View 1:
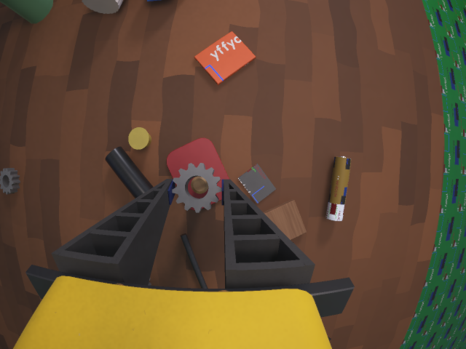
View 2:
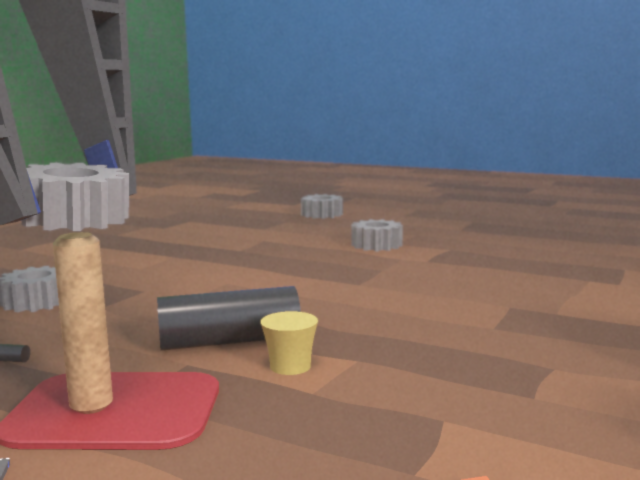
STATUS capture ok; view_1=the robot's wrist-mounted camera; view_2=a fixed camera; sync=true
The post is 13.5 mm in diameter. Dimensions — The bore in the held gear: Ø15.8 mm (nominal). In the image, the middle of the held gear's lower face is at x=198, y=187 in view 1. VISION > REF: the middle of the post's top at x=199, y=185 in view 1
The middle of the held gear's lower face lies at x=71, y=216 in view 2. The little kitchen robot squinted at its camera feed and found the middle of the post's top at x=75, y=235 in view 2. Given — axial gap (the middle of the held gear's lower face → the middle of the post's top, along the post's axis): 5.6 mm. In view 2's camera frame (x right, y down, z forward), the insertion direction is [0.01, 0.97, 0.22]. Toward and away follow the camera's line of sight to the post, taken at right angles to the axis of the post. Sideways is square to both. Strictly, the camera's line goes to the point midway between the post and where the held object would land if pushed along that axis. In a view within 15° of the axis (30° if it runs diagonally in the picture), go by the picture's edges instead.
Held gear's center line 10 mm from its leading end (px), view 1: x=197, y=187
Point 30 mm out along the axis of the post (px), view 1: x=195, y=189
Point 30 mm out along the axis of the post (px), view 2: x=66, y=136
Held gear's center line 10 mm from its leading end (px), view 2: x=71, y=184
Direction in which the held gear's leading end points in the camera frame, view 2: [-0.08, 0.96, 0.26]
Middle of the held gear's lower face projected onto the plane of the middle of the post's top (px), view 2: x=73, y=235
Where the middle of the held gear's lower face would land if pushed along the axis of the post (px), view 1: x=199, y=186
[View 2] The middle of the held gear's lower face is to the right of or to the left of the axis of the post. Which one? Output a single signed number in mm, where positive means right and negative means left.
-0.6
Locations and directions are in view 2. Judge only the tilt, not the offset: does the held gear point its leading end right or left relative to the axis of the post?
Left
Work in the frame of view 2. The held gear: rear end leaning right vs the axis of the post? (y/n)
Yes
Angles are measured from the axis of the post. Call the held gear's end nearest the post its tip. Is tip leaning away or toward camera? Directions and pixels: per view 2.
away
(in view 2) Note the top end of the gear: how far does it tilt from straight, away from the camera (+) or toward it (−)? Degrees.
-4°
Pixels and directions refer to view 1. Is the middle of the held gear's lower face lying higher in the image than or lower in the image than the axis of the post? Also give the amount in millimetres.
Lower, 1.1 mm
